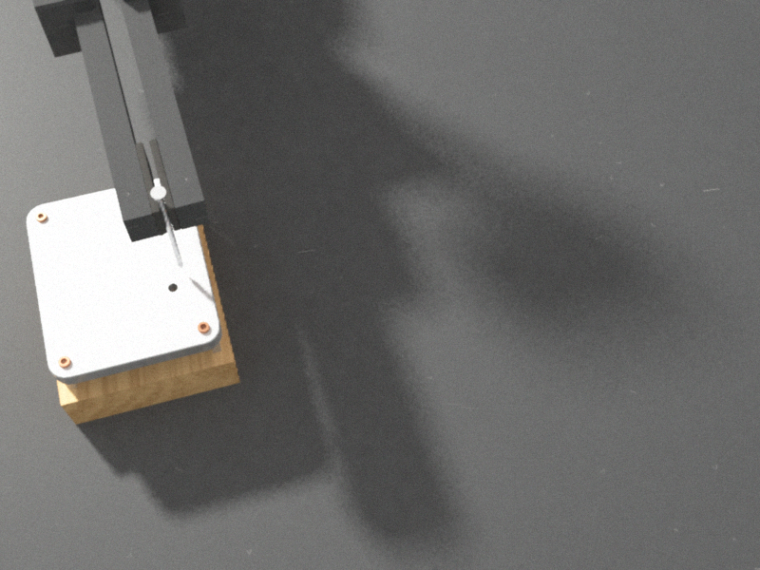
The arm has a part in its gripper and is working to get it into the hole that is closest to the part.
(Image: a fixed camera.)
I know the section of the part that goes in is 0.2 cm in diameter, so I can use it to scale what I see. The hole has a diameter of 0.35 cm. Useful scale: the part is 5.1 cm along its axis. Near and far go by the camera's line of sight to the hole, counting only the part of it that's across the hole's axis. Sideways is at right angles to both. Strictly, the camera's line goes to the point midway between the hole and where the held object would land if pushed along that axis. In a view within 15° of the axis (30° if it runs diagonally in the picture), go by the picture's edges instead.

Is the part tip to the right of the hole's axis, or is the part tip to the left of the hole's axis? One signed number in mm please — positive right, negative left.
+4.9

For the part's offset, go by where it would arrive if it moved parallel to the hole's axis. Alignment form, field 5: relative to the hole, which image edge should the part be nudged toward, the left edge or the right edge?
Left edge

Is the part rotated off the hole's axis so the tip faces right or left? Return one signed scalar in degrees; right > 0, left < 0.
-0.6

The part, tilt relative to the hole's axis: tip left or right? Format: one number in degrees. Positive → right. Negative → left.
-0.6

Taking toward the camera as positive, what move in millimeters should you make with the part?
4.7 mm

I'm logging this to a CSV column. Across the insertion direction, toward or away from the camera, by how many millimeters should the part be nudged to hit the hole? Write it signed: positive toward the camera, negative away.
4.7

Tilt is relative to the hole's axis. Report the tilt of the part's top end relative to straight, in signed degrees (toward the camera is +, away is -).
+1.9°

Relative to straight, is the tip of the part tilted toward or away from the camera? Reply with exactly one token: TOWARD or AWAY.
AWAY
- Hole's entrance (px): [172, 287]
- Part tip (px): [181, 268]
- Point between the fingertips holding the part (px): [167, 222]
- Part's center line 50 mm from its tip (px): [158, 194]
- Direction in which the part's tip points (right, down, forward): [-0.04, 0.42, 0.91]
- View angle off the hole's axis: 28.0°
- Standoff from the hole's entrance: 2.1 mm
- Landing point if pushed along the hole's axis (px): [182, 271]
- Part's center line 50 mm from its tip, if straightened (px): [155, 190]
